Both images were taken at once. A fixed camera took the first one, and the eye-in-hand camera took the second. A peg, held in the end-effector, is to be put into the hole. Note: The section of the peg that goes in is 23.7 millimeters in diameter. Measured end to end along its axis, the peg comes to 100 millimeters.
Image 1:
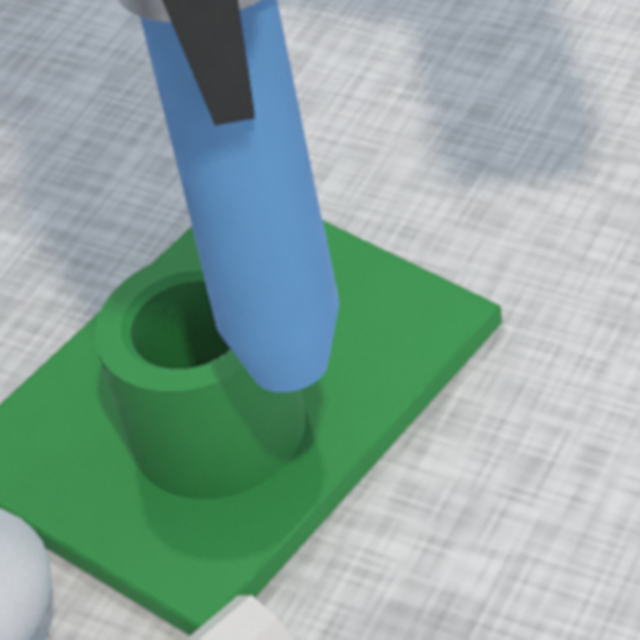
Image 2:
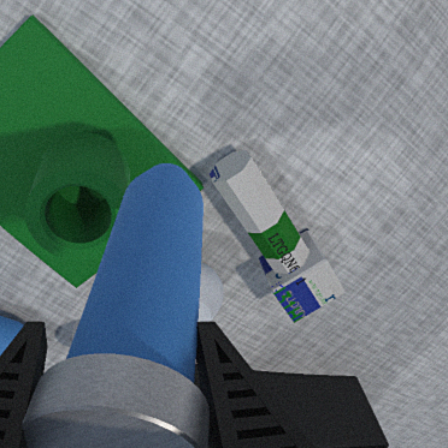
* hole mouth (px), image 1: [187, 319]
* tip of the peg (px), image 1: [290, 366]
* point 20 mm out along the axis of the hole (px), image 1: [168, 254]
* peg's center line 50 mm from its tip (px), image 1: [243, 159]
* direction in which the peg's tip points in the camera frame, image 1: [0.08, 0.82, 0.57]
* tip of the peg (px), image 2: [167, 184]
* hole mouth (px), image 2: [77, 217]
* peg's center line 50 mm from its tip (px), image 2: [148, 279]
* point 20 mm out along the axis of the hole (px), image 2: [72, 248]
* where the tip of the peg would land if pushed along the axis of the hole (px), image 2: [163, 166]
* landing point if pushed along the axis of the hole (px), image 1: [300, 409]

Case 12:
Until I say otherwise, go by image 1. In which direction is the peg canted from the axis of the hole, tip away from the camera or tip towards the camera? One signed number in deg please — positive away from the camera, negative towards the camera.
-9

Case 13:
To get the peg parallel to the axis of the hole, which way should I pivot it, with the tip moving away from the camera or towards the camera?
away

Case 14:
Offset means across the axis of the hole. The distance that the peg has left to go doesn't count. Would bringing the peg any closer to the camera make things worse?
Yes

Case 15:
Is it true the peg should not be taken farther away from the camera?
No
